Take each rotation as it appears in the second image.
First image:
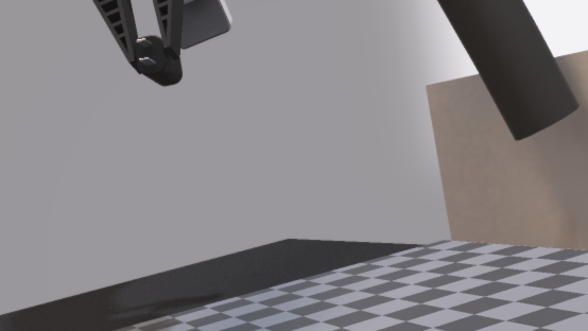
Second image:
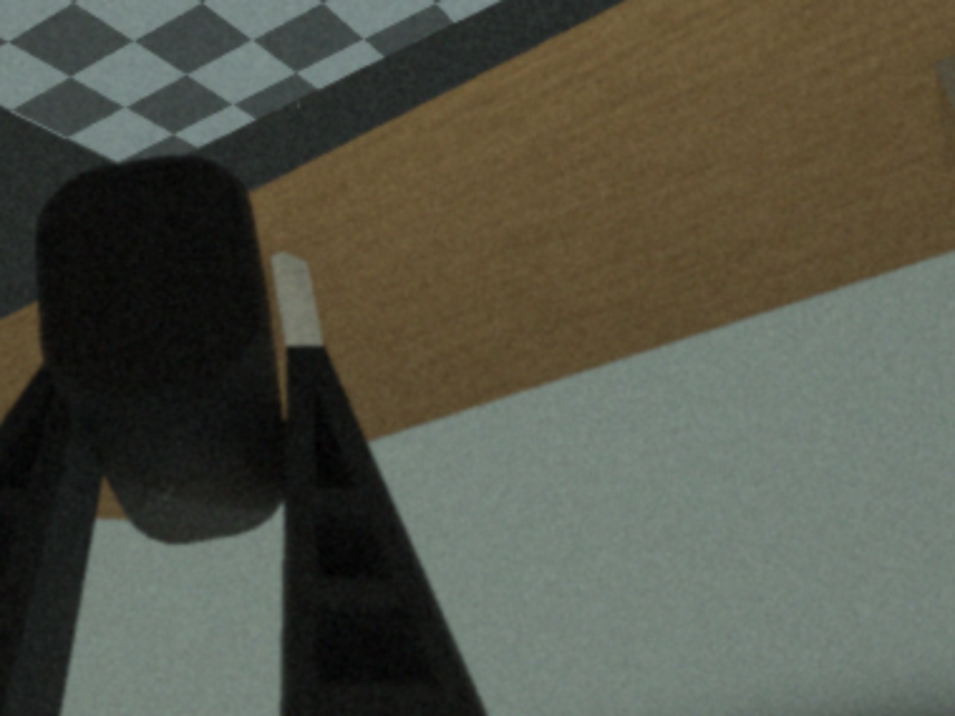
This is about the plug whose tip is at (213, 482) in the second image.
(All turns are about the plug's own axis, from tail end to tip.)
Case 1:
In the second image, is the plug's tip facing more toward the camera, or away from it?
away

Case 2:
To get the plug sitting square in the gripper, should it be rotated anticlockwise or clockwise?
clockwise

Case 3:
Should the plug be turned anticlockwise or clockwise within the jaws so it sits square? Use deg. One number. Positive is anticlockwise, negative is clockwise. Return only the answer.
-9
